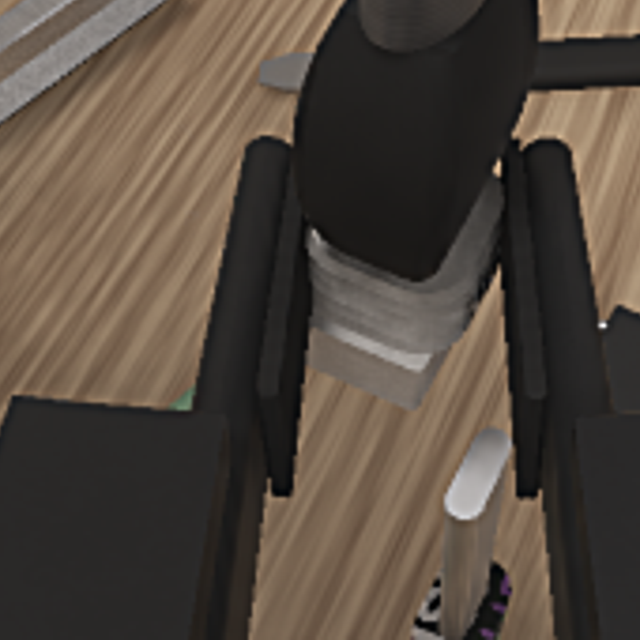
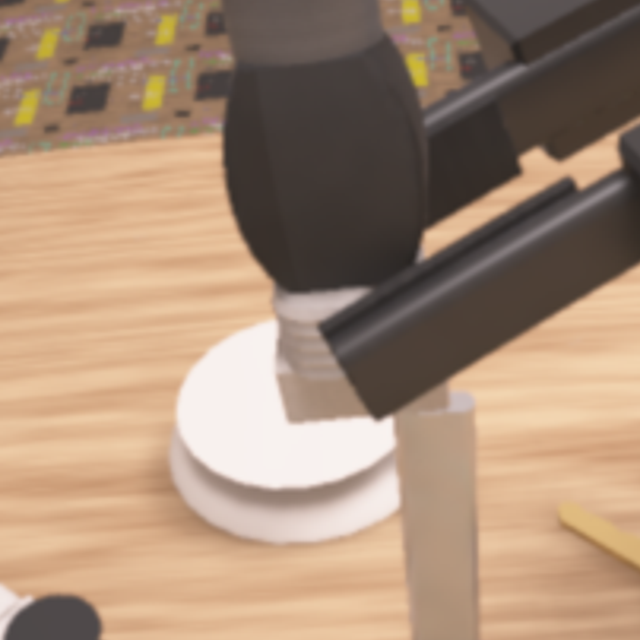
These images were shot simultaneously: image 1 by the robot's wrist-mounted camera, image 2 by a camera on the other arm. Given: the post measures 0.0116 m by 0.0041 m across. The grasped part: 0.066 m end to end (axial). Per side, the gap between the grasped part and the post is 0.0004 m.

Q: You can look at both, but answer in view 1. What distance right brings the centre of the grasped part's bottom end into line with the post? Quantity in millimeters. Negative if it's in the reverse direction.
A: 9
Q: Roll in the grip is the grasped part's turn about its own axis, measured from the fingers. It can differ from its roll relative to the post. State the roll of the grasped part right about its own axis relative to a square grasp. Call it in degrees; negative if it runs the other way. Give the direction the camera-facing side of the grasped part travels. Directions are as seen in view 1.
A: -24
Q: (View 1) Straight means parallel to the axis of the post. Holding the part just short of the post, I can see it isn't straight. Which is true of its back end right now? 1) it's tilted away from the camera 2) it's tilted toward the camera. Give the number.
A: 1
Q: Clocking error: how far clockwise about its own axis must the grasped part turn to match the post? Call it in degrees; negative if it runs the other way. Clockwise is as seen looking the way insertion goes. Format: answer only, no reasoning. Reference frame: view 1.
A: 0
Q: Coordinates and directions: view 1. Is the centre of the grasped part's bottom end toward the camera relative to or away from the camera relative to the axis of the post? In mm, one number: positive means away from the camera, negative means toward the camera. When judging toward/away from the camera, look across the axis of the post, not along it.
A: 12
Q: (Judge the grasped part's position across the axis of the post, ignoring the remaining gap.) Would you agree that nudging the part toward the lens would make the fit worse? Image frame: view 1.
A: No
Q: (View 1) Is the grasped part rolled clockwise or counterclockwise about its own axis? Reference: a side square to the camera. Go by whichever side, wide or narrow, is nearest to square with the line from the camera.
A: clockwise
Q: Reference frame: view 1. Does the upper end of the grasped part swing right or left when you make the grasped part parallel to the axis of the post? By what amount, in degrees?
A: left, 3°
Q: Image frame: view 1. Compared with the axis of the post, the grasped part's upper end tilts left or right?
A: right
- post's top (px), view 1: [478, 472]
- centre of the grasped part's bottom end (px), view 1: [400, 312]
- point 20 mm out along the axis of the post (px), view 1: [486, 401]
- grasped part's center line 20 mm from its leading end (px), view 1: [410, 200]
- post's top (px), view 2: [433, 402]
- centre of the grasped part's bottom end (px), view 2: [369, 384]
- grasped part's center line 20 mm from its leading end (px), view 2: [345, 254]
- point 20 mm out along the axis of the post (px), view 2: [427, 290]
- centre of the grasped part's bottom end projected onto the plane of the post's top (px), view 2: [377, 470]
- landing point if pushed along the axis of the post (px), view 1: [402, 375]
